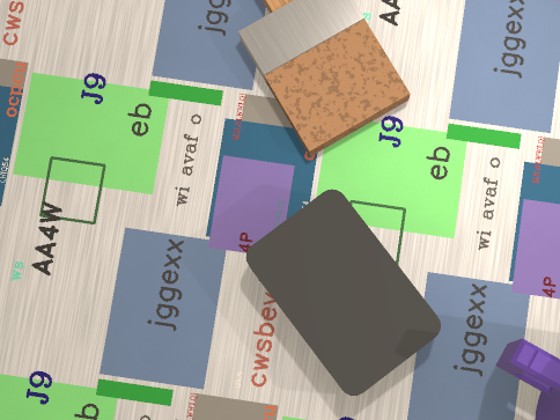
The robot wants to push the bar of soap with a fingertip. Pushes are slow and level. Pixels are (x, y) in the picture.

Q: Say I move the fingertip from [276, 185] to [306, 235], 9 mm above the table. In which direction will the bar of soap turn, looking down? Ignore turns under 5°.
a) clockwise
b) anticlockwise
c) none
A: c
